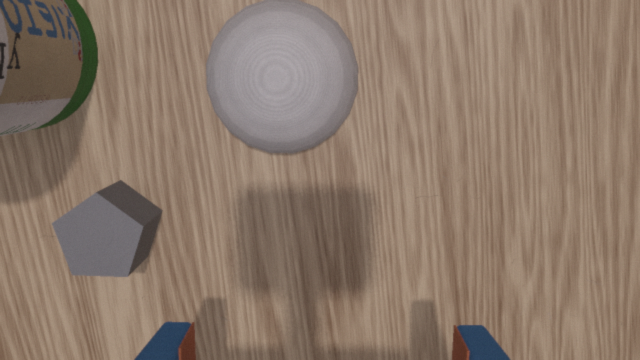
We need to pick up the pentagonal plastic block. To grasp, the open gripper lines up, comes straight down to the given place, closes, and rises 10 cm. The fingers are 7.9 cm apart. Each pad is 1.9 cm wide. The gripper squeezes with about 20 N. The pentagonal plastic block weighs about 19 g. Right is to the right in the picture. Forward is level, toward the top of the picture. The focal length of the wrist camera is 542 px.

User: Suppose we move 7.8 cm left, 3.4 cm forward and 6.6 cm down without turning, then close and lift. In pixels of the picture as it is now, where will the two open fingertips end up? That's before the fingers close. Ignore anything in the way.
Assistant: [43, 195] and [232, 197]

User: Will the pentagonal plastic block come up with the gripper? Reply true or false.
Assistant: true

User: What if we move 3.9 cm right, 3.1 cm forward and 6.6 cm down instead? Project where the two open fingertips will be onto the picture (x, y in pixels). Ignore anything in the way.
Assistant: [322, 201] and [512, 203]

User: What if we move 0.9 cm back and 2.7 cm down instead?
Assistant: [214, 335] and [433, 338]

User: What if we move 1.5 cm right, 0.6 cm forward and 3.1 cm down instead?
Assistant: [255, 293] and [473, 295]

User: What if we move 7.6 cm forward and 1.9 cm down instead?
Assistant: [199, 98] and [449, 99]
